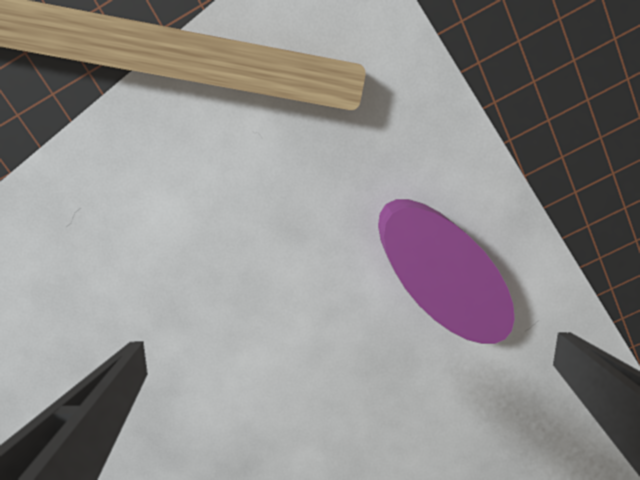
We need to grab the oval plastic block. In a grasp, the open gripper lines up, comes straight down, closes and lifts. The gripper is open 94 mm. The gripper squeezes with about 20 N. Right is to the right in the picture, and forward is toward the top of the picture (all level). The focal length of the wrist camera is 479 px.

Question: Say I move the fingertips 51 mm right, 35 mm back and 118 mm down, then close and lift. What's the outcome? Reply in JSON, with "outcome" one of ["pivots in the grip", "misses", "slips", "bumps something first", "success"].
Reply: {"outcome": "success"}
